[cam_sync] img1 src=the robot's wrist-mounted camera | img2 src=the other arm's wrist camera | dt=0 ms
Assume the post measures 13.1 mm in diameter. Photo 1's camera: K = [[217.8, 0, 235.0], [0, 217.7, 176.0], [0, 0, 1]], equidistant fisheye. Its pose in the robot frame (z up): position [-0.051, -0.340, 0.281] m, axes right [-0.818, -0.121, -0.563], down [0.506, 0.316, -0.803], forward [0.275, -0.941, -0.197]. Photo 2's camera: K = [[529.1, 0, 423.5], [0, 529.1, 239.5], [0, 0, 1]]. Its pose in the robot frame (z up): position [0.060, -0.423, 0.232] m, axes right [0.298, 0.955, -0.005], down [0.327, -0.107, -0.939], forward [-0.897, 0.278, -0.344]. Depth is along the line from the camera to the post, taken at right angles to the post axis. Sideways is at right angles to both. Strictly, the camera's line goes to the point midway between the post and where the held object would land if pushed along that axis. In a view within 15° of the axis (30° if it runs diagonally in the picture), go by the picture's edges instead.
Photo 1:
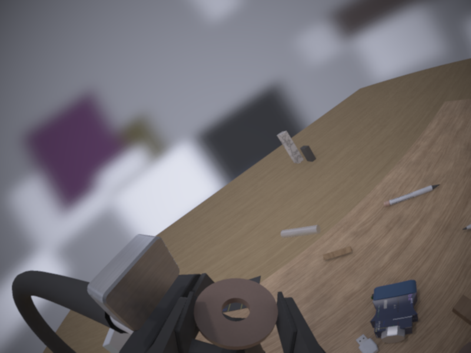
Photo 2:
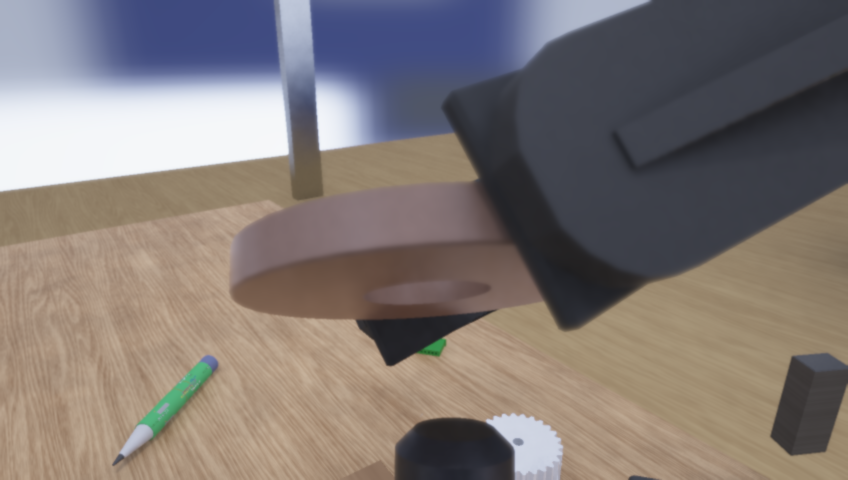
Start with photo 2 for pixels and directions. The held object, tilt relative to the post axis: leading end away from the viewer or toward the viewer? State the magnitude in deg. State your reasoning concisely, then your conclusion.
If it were straight, the held object would be seen about 88° from end-on
It's seen about 100° from end-on
Its rear end leans 100 - 88 = 12° away from the viewer, so its leading end points toward the viewer
Answer: toward, 12°
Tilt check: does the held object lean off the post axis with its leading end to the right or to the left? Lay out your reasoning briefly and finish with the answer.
Leading end at [427, 293]
10 mm back along its center line: [420, 207]
If it were straight, that would be at [428, 203]
The difference has a component of 7.8 px to the left
At about 8.84 px/mm, that's 7.8 / 8.84 = 0.9 mm
Its rear end leans asin(0.9 / 10) = 5° that way, so its leading end points to the right
Answer: right
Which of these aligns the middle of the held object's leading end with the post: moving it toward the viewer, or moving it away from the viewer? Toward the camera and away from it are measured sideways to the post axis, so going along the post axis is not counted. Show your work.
Photo 2: leading end at [427, 293], post at [454, 428]
Photo 1: leading end at [235, 313], post at [241, 330]
Let g be the gap along the axis, d the offset away from photo 2's camera, and s the offset to the right in photo 2
s ≈ -3.1 mm
In photo 2 it looks 13.9 mm out along the axis: 0.96 g + 0.28 d + 0.01 s = 13.9
In photo 1 it looks 9.5 mm out along the axis: 0.45 g - 0.64 d - 0.62 s = 9.5
Solving: g = 14.9 mm, d = -1.4 mm
Answer: away
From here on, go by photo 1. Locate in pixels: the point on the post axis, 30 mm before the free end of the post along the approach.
[228, 304]
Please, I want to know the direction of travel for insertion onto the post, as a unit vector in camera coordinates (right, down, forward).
[0.22, 0.89, 0.41]
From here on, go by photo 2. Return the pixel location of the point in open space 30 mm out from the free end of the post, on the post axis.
[455, 160]
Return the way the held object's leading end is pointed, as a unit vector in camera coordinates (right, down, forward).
[0.07, 0.96, -0.27]
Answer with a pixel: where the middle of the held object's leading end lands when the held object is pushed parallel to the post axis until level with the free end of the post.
[426, 431]
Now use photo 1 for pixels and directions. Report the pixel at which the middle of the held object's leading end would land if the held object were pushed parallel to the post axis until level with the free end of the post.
[241, 325]
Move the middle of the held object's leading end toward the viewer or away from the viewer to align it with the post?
toward
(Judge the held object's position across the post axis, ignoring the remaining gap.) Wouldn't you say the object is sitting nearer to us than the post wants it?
No
